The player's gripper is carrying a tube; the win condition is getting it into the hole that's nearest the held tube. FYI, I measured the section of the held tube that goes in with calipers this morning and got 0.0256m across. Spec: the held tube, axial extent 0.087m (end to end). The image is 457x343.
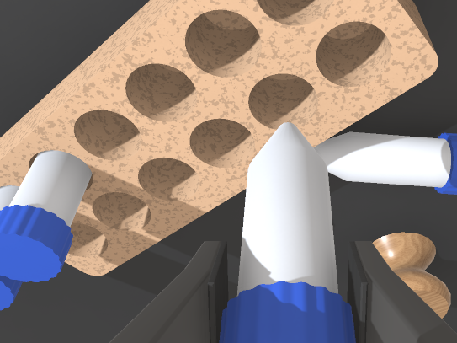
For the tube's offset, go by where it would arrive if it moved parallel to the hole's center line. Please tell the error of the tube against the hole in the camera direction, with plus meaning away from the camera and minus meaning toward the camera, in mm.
-12 mm
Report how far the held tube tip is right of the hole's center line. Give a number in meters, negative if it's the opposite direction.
0.002
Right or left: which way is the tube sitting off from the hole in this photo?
right
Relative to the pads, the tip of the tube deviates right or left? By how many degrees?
0.0°
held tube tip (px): (287, 129)
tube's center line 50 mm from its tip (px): (287, 243)
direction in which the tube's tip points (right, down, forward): [0.00, -0.66, 0.75]
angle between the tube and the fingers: 29.1°
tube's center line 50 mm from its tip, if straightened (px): (287, 243)
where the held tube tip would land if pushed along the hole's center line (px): (287, 79)
